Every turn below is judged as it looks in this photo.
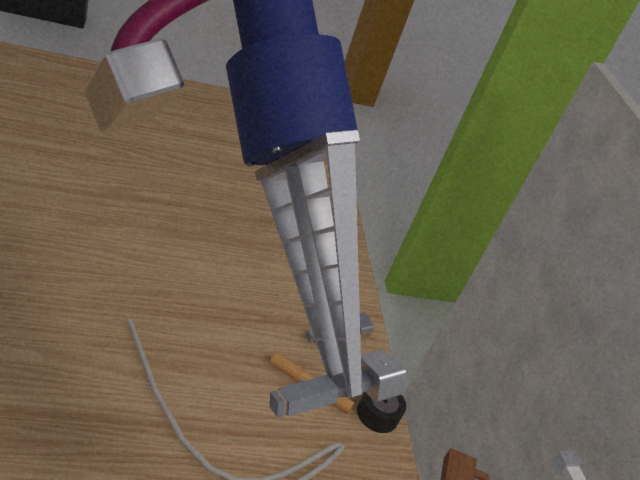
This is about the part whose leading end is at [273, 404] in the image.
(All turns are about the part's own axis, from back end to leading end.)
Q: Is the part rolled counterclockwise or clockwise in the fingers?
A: clockwise
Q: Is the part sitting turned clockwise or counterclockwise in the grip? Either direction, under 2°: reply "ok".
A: clockwise
